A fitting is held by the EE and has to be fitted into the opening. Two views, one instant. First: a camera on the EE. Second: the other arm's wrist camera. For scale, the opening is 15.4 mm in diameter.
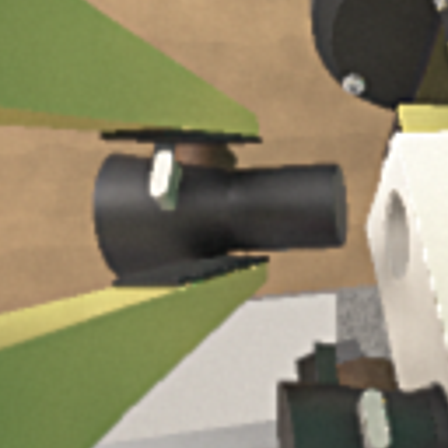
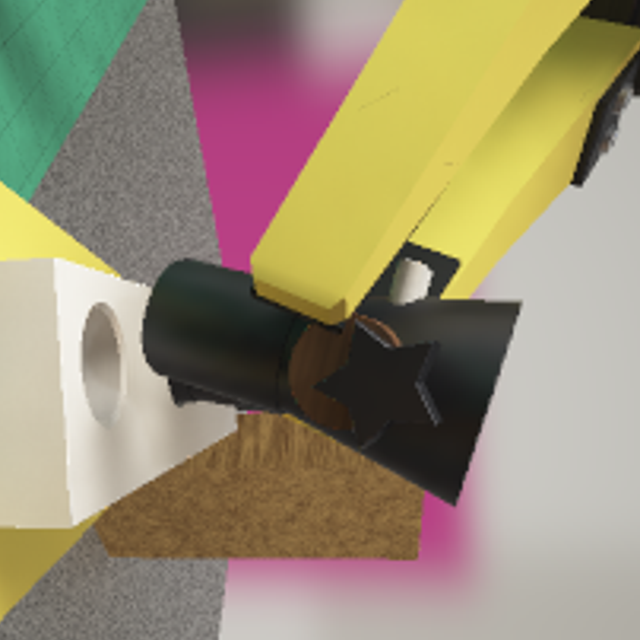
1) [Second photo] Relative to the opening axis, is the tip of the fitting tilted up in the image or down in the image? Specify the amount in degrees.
Up, 16.9 degrees
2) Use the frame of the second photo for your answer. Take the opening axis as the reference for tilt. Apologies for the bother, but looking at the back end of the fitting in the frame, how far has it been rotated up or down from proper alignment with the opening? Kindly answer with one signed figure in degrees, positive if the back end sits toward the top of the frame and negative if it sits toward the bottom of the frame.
-16.9°
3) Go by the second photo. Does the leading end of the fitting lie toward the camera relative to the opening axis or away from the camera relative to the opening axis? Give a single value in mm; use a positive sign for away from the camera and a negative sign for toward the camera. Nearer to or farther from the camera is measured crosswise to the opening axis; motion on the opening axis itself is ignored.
-3
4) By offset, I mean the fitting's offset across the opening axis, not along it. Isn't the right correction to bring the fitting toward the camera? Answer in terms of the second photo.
No
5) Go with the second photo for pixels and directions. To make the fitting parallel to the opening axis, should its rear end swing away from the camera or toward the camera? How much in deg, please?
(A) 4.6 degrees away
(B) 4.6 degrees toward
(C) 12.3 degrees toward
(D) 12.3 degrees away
D
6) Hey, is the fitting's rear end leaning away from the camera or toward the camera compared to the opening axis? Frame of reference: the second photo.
Toward
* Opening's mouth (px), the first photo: (396, 235)
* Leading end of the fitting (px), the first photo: (341, 205)
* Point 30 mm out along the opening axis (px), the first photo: (229, 246)
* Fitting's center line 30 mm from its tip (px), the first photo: (175, 213)
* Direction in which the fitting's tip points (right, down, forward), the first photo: [1.00, -0.04, -0.09]
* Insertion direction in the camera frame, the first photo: [0.96, -0.07, 0.27]
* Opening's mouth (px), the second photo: (106, 365)
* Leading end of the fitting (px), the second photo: (172, 316)
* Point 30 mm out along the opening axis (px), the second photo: (329, 356)
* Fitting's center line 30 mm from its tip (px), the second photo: (403, 382)
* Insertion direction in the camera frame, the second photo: [-0.99, 0.02, 0.17]
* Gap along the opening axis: 11 mm
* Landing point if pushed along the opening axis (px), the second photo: (93, 320)
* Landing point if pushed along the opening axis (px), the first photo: (399, 202)
